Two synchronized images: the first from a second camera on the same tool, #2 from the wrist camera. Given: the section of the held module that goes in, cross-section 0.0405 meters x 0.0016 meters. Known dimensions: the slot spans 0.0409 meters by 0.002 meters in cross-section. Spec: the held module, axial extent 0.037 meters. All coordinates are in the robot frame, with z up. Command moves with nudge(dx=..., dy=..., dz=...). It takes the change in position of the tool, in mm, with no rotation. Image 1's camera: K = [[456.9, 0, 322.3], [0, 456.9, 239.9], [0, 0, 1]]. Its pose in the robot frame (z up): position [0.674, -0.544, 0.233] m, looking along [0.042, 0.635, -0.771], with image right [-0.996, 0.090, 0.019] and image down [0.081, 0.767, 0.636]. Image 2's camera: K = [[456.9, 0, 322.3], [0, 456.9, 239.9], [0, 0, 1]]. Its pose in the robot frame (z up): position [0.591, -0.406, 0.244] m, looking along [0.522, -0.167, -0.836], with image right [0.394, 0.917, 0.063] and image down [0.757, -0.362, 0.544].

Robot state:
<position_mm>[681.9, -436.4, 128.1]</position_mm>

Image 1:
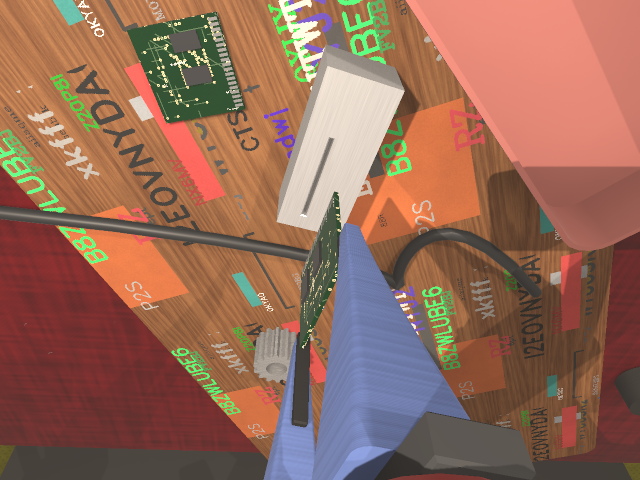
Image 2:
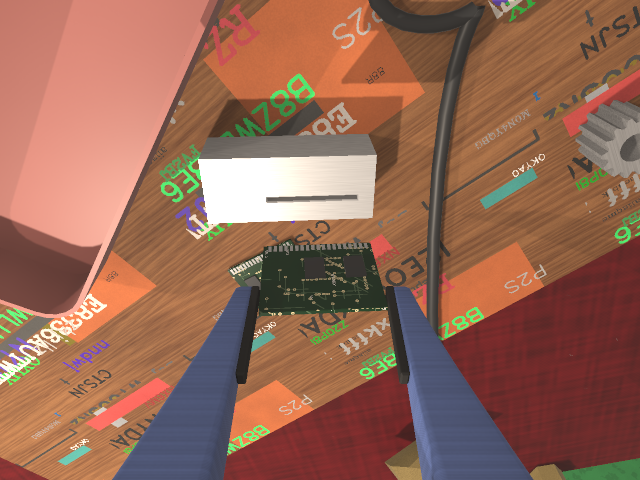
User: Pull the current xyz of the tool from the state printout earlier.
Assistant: [681.9, -436.4, 128.1]
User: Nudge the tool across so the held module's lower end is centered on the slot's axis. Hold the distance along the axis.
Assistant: nudge(dx=0.2, dy=-0.1, dz=0.0)
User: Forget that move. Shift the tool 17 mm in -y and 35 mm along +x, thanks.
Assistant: nudge(dx=35.0, dy=-17.0, dz=0.0)
